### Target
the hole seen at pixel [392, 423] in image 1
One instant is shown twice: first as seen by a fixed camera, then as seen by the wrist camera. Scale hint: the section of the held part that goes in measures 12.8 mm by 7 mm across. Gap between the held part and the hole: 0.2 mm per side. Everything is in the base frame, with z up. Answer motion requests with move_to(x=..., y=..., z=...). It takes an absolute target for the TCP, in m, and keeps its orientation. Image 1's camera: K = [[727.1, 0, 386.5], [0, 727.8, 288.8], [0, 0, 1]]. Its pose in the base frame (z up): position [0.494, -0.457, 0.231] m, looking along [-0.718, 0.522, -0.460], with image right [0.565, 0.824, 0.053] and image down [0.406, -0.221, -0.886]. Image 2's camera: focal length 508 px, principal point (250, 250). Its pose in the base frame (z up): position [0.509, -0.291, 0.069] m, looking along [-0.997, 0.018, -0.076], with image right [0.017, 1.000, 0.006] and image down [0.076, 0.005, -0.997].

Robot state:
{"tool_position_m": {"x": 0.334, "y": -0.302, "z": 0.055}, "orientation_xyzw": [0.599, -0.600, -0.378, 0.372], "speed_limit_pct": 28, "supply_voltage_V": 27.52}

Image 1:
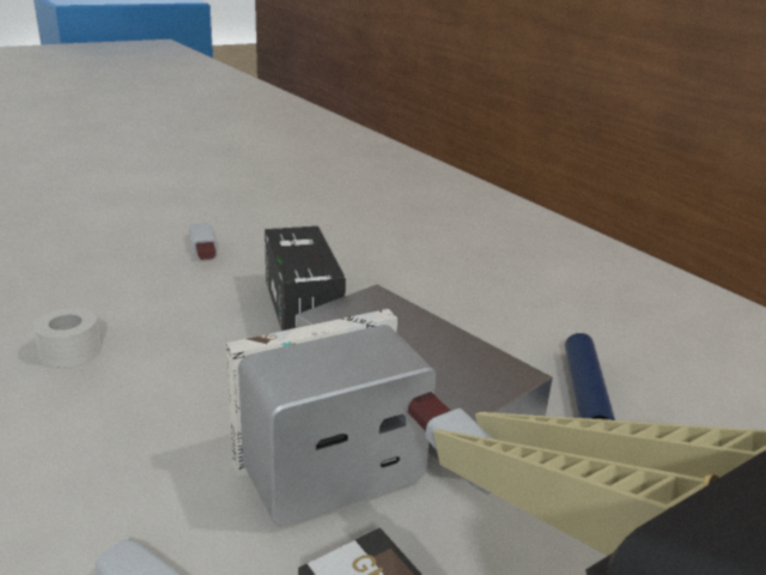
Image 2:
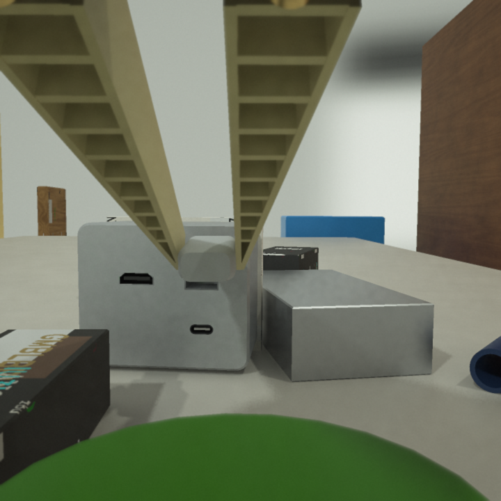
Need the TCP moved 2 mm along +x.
move_to(x=0.336, y=-0.302, z=0.055)
